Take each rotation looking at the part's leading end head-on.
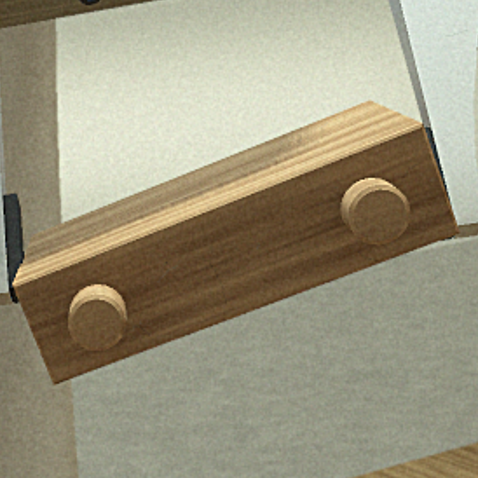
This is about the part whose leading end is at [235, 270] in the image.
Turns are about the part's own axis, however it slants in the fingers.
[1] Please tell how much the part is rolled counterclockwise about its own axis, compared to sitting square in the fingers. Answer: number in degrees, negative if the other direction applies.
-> 13.1

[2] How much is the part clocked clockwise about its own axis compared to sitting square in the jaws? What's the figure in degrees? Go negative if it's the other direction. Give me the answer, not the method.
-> -13.1
